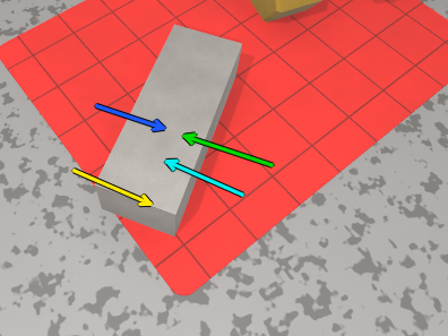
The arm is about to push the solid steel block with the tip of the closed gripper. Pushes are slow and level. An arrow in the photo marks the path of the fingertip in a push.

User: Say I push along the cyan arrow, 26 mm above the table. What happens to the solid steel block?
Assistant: It slides, and turns clockwise by about 35° (seen from above).
